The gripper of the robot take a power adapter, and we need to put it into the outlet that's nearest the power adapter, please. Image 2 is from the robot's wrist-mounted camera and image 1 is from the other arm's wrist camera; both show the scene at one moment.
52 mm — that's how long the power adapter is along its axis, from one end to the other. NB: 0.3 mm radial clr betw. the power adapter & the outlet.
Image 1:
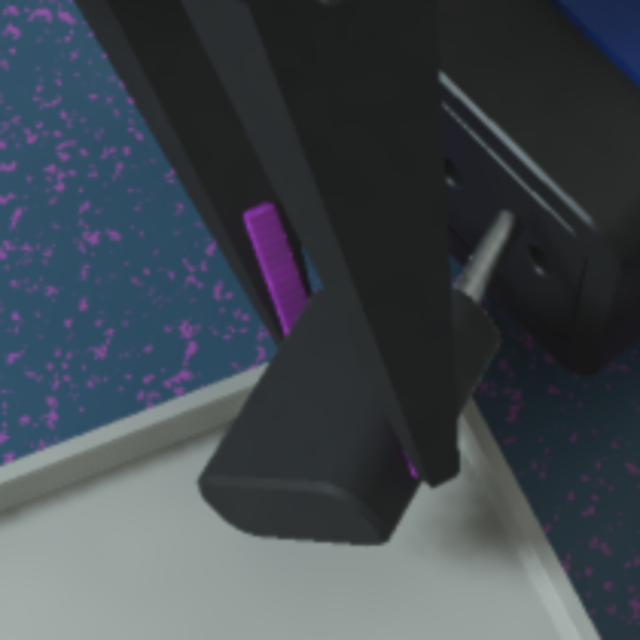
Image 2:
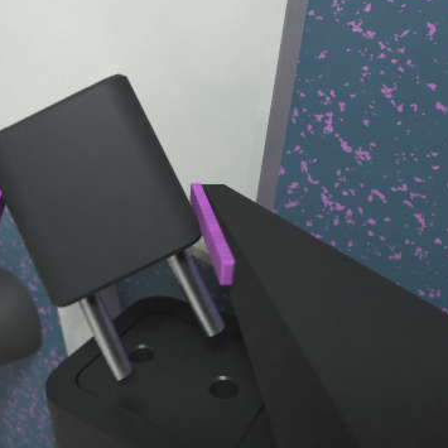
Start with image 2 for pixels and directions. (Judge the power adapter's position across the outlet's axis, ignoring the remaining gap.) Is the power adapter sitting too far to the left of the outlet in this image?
Yes
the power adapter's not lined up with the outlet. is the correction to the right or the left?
to the right
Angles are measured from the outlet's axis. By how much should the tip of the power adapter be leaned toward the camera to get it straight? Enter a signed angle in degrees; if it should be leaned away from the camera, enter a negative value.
-14°
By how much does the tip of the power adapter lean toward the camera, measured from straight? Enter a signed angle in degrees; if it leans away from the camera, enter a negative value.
14°
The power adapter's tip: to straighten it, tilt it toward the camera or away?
Away, by 14°.
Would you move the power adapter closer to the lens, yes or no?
No
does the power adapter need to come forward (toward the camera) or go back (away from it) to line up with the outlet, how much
back, 3.3 mm
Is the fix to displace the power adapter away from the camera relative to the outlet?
Yes
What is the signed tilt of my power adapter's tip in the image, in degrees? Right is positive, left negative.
17°
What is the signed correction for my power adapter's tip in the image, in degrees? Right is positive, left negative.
-17°
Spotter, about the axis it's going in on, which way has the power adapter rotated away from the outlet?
Counterclockwise
